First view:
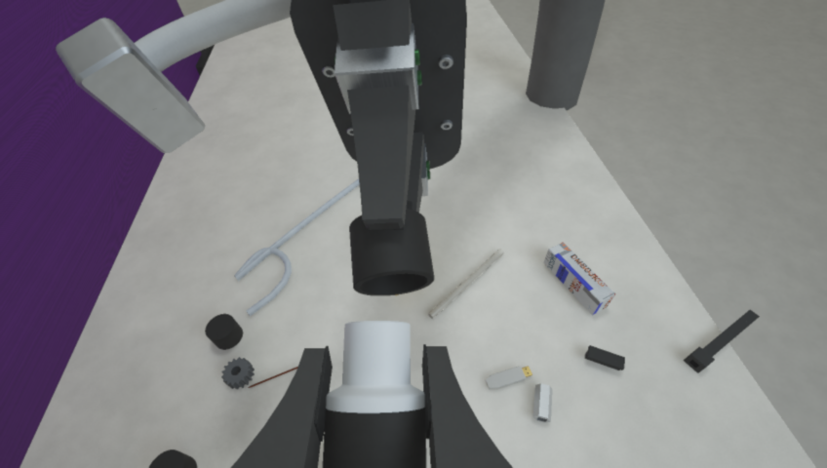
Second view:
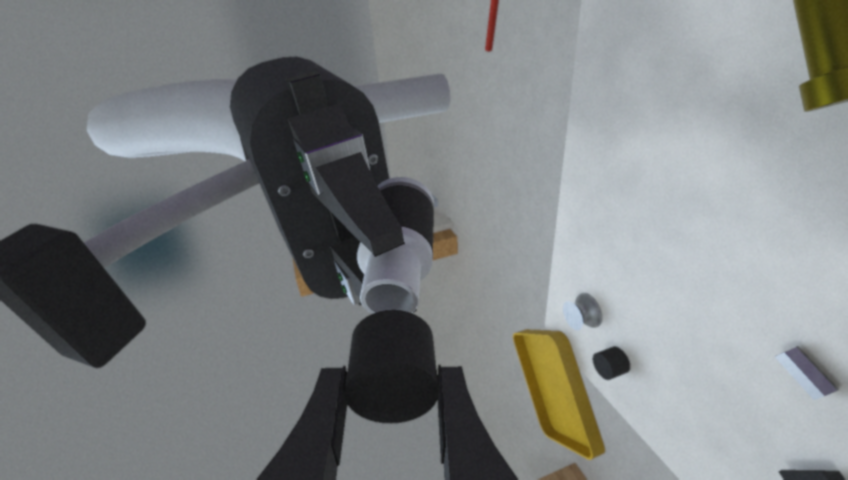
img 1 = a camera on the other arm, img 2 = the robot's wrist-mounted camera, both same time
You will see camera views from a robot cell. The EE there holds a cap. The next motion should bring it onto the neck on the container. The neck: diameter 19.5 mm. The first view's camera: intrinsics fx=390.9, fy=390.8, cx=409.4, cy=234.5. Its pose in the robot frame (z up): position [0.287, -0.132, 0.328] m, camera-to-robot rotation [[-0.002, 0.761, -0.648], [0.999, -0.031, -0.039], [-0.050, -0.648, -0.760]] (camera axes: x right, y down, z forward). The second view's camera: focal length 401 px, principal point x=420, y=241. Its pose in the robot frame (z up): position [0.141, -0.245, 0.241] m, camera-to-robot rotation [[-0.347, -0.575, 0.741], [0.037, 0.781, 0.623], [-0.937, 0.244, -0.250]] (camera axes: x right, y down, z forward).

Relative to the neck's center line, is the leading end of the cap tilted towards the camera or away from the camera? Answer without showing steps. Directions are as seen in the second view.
Away

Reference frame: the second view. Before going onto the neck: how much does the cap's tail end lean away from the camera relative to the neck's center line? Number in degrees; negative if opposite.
-7.8

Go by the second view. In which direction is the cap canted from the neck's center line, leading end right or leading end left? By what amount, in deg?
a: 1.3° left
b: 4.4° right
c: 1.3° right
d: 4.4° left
d

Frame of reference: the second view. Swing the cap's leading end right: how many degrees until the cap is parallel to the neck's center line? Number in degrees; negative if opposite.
4.4

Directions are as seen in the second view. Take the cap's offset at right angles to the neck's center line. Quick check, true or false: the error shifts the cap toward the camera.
False

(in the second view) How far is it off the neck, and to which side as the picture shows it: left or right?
2.7 mm to the right

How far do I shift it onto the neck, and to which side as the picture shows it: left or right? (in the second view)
2.7 mm to the left
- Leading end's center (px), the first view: x=394, y=284
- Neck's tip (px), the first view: x=377, y=323
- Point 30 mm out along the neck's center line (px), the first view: x=379, y=228
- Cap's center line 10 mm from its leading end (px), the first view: x=391, y=255
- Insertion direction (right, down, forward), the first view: [0.01, 0.95, -0.30]
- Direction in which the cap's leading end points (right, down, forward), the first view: [0.12, 0.91, -0.40]
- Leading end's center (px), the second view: x=392, y=339
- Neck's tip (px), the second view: x=389, y=300
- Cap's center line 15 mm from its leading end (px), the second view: x=392, y=378
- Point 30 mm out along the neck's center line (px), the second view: x=377, y=383
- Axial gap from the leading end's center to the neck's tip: 12.0 mm
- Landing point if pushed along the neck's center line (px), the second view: x=396, y=310
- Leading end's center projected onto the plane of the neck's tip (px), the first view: x=394, y=324
